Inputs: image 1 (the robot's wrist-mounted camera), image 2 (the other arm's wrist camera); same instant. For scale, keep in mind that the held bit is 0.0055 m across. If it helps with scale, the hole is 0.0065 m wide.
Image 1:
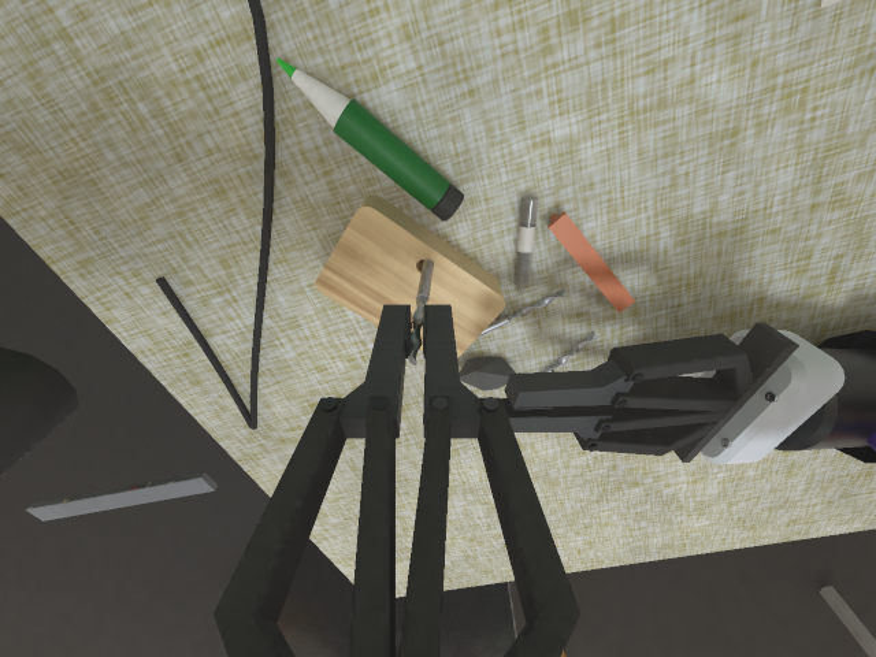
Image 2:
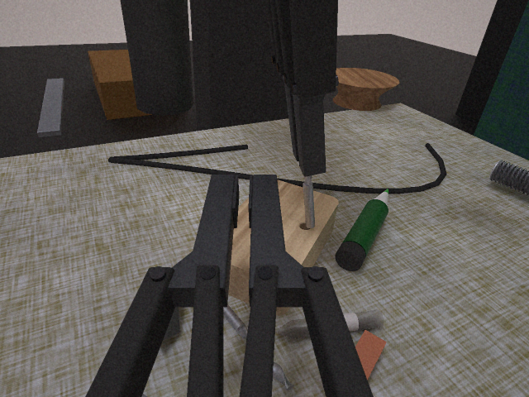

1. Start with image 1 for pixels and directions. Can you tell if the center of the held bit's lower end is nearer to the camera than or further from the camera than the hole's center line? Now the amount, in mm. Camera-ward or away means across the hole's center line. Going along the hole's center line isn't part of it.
3 mm nearer

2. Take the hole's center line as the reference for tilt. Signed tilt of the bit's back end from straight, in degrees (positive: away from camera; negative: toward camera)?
+10°

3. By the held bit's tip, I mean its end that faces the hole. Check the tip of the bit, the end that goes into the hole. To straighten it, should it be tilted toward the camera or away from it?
Away from it

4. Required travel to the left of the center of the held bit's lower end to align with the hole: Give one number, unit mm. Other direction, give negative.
+3

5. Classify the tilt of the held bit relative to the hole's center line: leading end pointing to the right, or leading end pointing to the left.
right

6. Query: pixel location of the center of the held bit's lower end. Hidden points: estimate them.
(428, 263)

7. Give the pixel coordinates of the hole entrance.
(422, 266)

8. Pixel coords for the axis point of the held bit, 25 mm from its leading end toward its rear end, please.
(423, 292)

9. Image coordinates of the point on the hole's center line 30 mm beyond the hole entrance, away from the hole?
(420, 293)

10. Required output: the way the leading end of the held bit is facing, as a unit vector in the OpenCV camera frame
[0.07, -0.66, 0.74]

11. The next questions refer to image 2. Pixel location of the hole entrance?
(304, 226)

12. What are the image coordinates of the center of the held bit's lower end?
(310, 226)

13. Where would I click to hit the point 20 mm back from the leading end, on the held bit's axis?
(308, 197)

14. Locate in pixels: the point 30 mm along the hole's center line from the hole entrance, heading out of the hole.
(311, 183)

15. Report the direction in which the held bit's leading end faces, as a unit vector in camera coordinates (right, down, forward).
[0.12, 0.85, 0.52]

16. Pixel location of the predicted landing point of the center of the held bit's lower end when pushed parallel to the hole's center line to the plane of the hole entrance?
(310, 229)

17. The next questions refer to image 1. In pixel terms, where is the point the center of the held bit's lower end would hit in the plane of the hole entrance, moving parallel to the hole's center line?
(428, 261)

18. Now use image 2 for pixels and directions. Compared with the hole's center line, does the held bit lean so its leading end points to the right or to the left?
right

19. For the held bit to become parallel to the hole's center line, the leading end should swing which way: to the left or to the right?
left
